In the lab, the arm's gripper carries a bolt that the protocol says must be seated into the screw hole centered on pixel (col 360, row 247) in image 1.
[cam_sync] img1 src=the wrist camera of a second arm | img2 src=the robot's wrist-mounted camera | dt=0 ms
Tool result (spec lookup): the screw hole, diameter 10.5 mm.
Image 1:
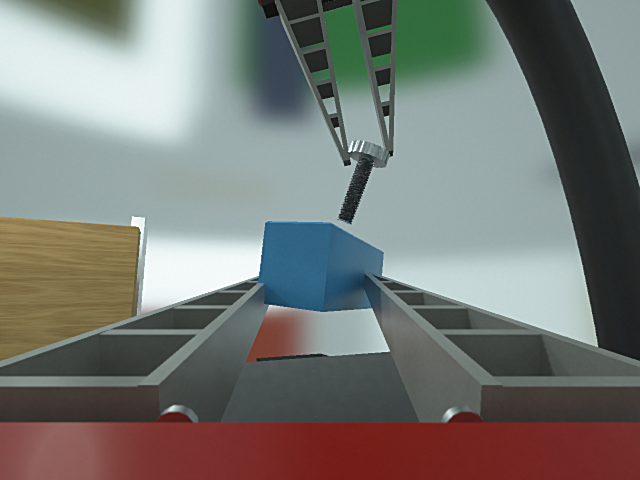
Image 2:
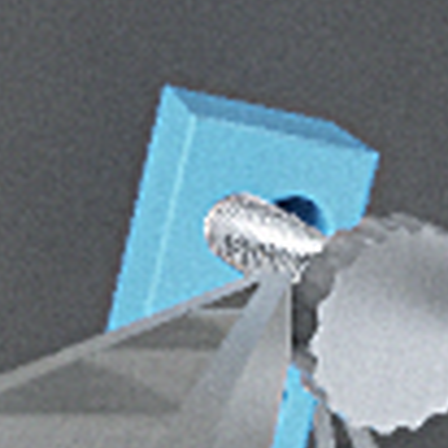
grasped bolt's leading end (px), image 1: (344, 222)
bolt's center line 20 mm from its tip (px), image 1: (355, 190)
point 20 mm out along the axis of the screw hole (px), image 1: (363, 212)
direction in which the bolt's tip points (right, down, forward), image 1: [-0.34, 0.94, -0.02]
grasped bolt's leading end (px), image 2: (236, 226)
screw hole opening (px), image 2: (294, 231)
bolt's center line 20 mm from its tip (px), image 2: (302, 267)
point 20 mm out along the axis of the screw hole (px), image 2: (324, 264)
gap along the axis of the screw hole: 14 mm
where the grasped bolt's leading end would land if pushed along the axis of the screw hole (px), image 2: (219, 205)
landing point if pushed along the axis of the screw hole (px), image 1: (342, 246)
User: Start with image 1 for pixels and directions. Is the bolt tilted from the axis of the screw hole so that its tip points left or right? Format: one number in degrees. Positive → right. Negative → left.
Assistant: -15
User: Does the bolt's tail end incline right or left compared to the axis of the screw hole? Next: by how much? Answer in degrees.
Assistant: 15 degrees right
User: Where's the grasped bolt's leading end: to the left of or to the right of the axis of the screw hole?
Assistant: left
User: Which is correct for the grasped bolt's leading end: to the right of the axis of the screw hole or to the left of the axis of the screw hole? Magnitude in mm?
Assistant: 11 mm left
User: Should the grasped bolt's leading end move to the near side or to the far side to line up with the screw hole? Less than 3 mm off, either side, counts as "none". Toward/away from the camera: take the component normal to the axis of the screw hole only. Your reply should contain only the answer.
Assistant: near side
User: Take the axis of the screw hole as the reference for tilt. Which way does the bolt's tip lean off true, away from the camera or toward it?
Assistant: Away
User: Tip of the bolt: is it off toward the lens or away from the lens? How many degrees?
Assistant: Away from the lens, 5°
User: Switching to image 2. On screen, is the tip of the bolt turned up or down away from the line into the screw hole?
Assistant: up
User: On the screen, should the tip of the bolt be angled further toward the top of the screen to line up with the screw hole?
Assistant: No
